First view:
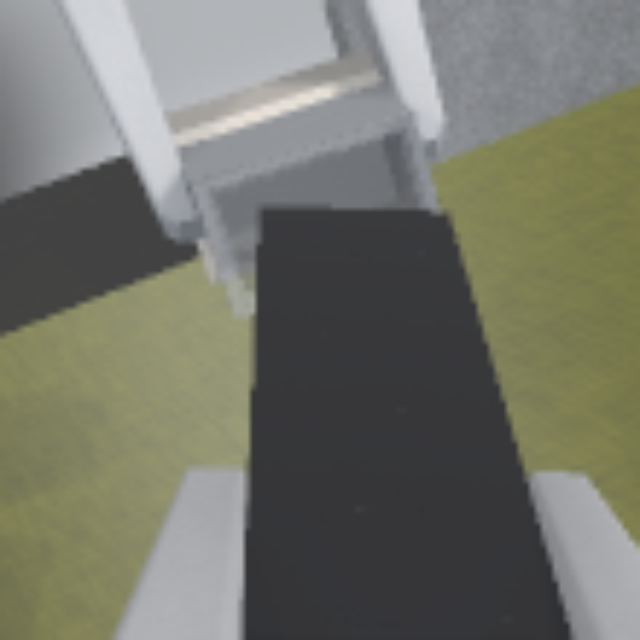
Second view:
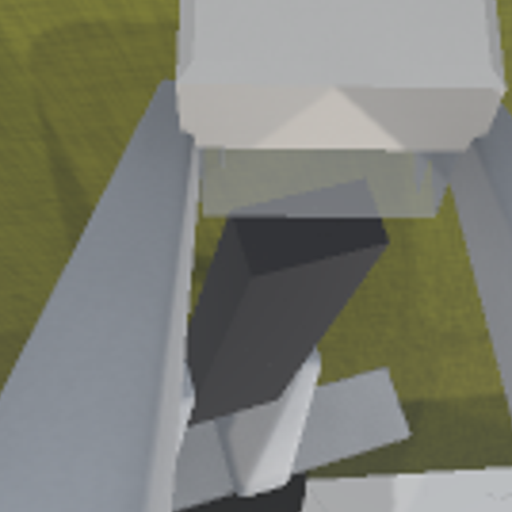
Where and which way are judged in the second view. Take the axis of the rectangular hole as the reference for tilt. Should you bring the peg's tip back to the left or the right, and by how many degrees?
The left, 8°

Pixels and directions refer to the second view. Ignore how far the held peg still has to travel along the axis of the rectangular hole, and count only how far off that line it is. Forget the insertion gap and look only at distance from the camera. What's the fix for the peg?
Move it away from the camera.

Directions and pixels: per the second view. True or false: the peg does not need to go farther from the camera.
False
